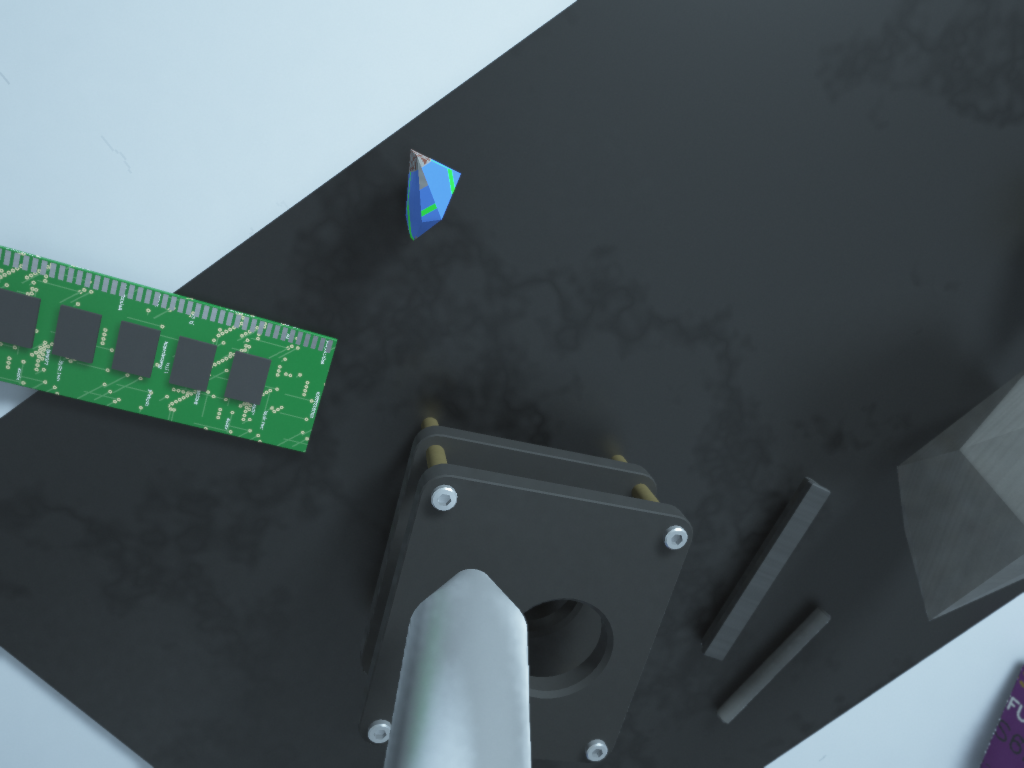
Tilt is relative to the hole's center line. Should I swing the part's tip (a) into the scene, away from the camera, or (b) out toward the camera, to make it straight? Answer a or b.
a
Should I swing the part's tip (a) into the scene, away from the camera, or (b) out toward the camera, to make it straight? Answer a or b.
a
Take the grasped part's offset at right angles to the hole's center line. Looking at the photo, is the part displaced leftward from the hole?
Yes
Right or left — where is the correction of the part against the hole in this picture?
Right
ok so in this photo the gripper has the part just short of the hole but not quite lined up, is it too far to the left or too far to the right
too far to the left
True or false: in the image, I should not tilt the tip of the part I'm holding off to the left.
False
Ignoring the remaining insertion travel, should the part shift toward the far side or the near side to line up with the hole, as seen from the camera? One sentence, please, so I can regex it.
It should shift toward the far side.
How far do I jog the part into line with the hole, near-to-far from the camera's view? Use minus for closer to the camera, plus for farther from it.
+36.2 mm
